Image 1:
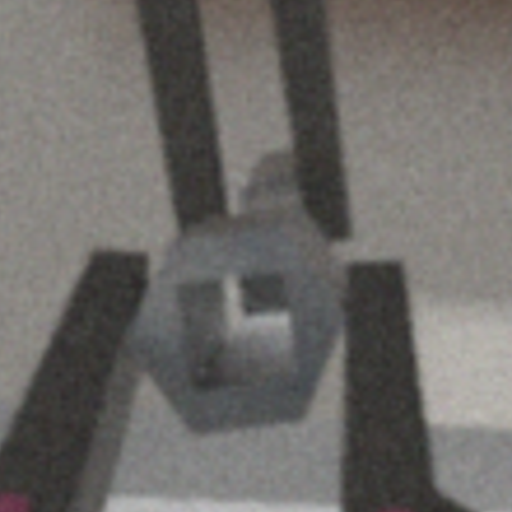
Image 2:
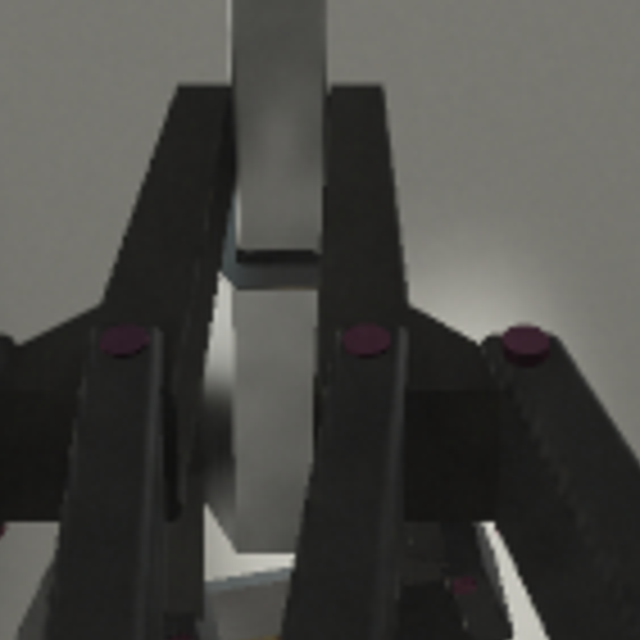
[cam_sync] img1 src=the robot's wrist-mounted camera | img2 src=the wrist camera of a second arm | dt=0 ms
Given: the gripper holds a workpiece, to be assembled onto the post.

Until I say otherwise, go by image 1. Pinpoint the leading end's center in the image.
(266, 287)
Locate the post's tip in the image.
(267, 286)
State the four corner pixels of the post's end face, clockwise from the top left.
(228, 257), (296, 248), (305, 316), (237, 324)
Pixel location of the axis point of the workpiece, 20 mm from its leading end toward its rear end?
(255, 302)
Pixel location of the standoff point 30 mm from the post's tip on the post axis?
(255, 323)
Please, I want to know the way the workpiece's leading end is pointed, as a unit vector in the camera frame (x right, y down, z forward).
[0.01, 0.05, 1.00]
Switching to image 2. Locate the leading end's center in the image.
(283, 235)
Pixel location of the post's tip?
(283, 229)
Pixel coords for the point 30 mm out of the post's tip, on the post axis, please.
(287, 382)
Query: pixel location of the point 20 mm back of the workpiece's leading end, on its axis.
(283, 344)
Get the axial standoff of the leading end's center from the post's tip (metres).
0.0009 m
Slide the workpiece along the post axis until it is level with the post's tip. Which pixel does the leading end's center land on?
(283, 229)
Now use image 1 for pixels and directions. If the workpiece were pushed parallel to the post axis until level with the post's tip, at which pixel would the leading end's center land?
(266, 286)
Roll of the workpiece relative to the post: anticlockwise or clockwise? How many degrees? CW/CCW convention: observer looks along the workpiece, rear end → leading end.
anticlockwise, 1°
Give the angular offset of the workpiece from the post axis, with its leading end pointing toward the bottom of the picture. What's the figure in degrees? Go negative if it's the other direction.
3
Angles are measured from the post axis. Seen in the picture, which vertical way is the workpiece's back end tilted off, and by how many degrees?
Up, 3°
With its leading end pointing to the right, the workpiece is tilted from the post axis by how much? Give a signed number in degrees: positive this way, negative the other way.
1
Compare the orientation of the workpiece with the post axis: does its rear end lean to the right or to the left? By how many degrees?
left, 1°
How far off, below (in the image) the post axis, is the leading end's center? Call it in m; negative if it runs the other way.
-0.0001
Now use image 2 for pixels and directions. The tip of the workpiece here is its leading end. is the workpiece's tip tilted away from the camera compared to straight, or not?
yes
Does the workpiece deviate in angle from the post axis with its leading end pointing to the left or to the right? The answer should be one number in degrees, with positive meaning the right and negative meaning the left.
1
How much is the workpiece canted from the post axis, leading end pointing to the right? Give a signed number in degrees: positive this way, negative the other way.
1
